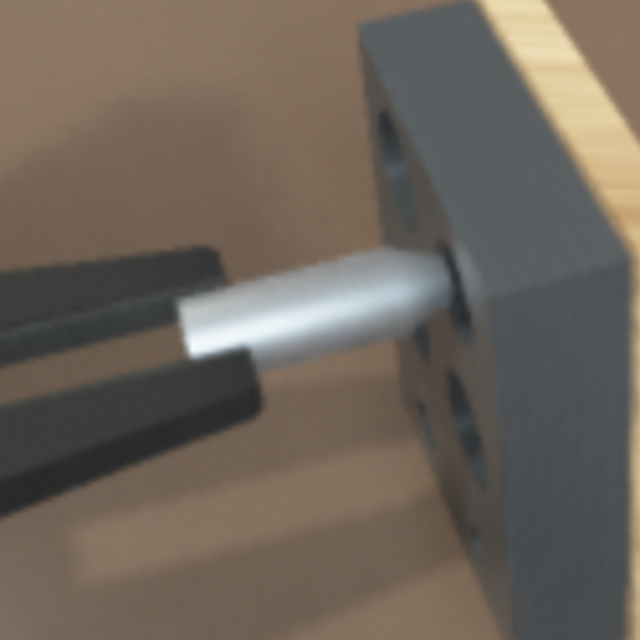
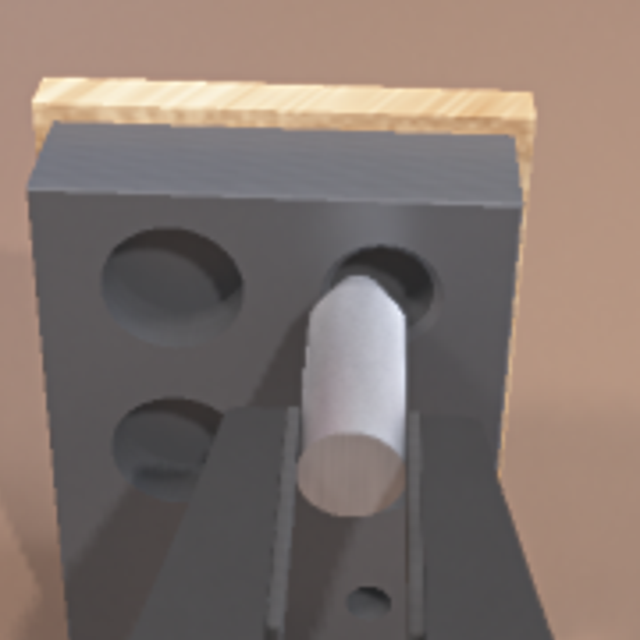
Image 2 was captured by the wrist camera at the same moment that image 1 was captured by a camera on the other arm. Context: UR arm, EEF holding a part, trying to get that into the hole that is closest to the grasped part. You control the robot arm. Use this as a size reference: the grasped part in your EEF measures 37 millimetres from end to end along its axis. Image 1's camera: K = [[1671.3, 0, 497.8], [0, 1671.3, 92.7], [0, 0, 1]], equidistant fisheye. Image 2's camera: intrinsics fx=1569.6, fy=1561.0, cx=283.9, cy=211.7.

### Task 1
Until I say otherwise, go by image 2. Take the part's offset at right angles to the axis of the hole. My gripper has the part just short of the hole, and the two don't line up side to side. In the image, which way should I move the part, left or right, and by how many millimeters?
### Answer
Right, 3 mm

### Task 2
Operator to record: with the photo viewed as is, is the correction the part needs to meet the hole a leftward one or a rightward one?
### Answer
Rightward

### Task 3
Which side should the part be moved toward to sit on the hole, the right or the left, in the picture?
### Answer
right
